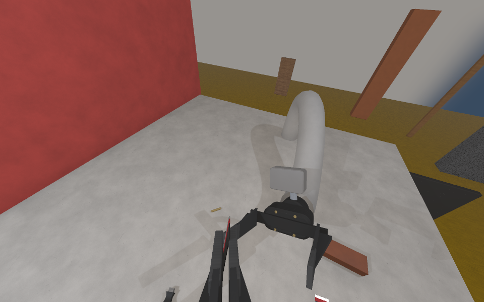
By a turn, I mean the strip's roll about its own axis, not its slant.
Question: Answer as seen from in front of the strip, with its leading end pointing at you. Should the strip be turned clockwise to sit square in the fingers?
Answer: yes
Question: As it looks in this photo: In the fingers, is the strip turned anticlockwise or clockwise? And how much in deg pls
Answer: clockwise, 10°
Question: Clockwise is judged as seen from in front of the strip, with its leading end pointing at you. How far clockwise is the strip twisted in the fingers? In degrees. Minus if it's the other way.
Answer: -10
